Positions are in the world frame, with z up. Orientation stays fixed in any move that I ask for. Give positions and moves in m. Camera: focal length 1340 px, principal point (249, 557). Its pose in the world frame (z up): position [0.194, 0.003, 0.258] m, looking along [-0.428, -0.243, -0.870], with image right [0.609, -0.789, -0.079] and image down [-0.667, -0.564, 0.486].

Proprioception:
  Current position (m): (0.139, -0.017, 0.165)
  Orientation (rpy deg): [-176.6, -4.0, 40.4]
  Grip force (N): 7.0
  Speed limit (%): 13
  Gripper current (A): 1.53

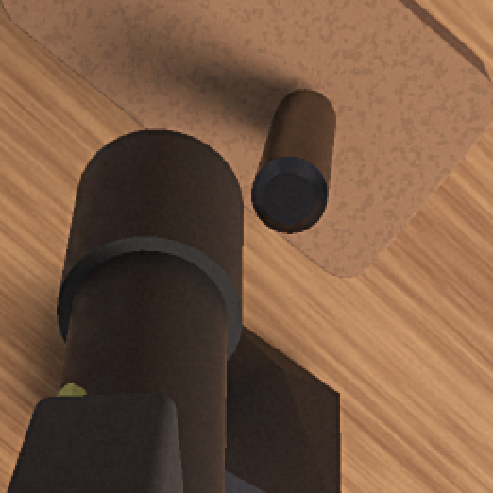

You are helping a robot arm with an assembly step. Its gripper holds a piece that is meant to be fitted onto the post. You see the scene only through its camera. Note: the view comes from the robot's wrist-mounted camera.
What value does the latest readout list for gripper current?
1.53 A
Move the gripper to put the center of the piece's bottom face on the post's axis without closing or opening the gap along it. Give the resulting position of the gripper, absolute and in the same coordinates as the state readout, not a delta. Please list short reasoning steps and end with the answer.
Now at (0.139, -0.017, 0.165)
Move by (0.005, -0.013, 0.000)
x: 0.139 + 0.005 = 0.144
y: -0.017 - 0.013 = -0.030
z: 0.165 + 0.000 = 0.165
=> (0.144, -0.030, 0.165)
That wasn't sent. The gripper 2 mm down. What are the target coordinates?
(0.139, -0.017, 0.163)
